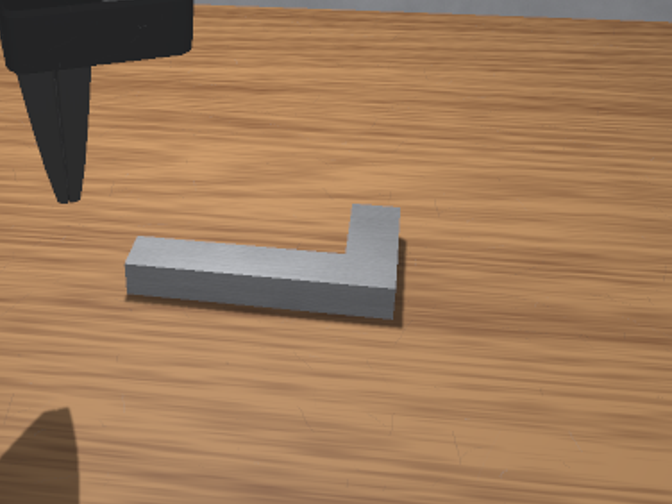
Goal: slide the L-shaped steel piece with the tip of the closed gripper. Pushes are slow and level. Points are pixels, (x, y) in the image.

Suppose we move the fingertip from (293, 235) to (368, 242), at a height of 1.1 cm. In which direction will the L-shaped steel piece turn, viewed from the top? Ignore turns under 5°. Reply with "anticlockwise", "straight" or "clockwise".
clockwise
